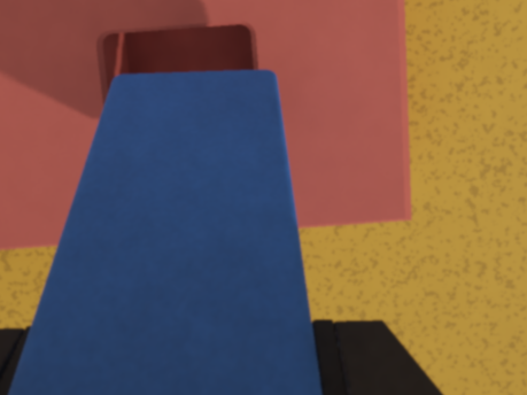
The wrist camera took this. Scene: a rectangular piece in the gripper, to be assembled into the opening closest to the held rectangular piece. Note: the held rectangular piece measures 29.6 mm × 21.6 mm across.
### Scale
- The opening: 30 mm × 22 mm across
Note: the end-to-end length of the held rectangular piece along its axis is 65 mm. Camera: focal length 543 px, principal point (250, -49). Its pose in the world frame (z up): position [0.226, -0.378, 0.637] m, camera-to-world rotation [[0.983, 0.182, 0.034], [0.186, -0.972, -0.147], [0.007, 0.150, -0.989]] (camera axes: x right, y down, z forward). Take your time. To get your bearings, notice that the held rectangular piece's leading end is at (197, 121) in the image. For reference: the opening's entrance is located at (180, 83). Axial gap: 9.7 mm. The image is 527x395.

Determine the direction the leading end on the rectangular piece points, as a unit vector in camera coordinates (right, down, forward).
[-0.04, -0.38, 0.93]

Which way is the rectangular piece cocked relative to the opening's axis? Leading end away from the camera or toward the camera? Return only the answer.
toward

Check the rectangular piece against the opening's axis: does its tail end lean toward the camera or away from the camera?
away

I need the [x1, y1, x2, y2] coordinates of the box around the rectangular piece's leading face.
[110, 69, 277, 169]

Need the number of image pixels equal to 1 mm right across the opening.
5.0

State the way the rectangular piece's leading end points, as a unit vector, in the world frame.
[-0.07, 0.22, -0.97]

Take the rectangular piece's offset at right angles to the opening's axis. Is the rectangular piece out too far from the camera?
Yes

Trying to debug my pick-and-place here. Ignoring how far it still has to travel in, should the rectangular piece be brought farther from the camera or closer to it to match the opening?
Closer

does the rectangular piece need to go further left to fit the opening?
yes

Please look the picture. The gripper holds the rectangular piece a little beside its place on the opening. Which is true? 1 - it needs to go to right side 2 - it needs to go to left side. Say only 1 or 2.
2

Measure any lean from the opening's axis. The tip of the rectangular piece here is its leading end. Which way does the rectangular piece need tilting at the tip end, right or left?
Right

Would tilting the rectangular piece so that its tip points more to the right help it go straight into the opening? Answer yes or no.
yes

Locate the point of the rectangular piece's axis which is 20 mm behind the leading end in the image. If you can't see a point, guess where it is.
(190, 209)

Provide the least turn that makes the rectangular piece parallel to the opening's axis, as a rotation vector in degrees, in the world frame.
[-13, -4, 0]

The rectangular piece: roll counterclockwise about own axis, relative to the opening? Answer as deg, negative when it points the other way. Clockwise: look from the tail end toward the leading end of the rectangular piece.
-3

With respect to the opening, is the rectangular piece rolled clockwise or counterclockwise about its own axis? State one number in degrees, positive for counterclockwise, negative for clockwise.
-3

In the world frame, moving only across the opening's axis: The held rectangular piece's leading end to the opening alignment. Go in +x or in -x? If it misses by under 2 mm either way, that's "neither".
-x

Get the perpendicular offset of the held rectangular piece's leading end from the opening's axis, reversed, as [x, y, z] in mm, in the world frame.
[-4.8, 2.6, 0.0]

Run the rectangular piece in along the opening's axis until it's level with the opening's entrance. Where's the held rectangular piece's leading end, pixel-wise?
(201, 99)

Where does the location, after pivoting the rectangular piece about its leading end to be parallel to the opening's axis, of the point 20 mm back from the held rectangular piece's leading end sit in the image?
(185, 182)

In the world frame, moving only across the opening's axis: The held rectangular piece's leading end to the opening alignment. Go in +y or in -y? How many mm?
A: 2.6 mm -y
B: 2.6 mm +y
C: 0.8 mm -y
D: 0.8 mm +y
B
